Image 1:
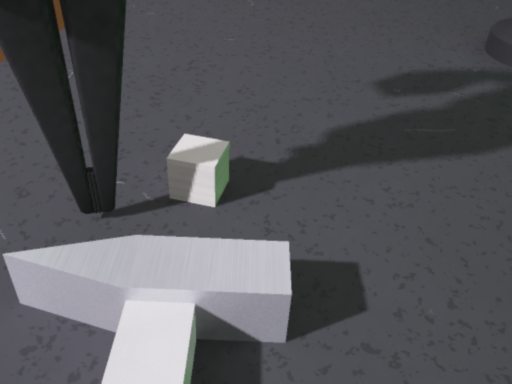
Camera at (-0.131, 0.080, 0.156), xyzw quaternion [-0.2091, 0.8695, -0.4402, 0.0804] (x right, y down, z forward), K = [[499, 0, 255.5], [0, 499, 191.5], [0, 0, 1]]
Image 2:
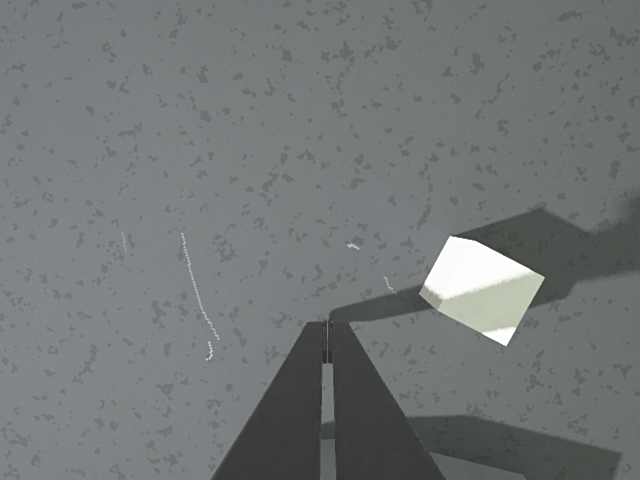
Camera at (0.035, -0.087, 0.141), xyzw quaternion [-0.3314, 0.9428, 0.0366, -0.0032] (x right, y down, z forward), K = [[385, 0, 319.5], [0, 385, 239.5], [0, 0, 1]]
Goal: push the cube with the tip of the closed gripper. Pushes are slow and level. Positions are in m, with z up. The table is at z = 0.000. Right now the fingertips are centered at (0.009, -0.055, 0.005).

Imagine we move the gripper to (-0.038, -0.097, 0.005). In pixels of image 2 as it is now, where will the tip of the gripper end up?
(503, 318)

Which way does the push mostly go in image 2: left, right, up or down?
right

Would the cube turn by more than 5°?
Yes.
